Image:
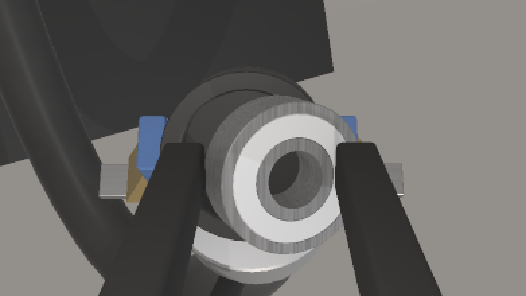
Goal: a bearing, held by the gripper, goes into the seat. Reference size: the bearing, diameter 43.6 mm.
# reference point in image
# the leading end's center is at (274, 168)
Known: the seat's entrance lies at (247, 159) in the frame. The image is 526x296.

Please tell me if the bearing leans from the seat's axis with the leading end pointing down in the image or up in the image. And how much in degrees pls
up, 1°
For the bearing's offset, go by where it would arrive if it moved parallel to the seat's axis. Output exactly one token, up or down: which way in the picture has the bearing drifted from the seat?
up
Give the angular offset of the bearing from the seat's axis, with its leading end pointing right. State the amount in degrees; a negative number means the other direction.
-23
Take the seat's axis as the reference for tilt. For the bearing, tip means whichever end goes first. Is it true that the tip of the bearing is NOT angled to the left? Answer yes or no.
no
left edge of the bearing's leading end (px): (204, 175)
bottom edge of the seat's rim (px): (247, 223)
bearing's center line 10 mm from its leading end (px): (288, 175)
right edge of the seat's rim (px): (314, 158)
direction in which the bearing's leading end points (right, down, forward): [-0.41, -0.22, 0.88]
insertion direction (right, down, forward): [-0.03, -0.22, 0.97]
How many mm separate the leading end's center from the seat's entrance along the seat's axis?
Hard to tell when looking along the axis: probably 14 to 36 mm. A side view would help.
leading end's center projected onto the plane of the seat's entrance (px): (273, 155)
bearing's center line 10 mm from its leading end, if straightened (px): (274, 175)
